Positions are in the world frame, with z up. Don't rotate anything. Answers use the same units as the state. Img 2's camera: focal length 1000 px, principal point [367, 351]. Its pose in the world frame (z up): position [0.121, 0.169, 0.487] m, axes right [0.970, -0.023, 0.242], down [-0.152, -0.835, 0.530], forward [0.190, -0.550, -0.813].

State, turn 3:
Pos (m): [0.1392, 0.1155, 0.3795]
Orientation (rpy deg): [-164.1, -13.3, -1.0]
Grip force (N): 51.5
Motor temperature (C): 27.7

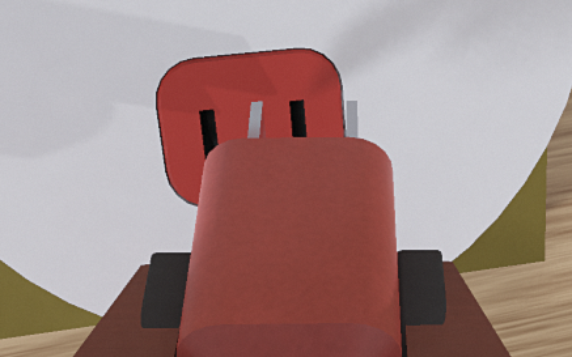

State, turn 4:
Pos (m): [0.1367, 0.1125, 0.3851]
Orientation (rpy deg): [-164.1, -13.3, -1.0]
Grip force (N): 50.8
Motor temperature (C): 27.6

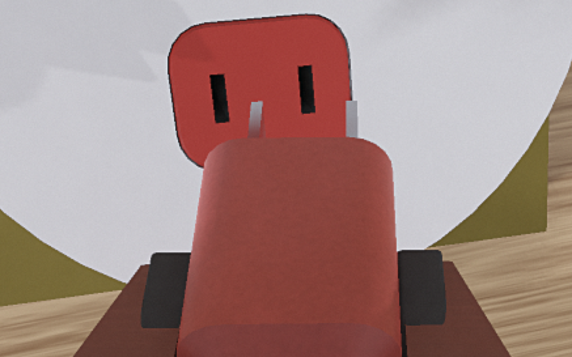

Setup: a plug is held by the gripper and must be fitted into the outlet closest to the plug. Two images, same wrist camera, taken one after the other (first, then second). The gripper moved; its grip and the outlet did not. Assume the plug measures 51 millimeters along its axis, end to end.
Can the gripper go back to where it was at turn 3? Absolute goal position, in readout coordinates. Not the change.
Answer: [0.1392, 0.1155, 0.3795]
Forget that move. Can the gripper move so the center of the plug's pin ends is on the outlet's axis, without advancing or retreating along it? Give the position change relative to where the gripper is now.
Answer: [-0.0040, 0.0018, -0.0003]
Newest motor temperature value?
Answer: 27.6 C
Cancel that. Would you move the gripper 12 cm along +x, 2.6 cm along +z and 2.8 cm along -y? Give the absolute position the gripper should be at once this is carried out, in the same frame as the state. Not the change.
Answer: [0.2567, 0.0845, 0.4111]
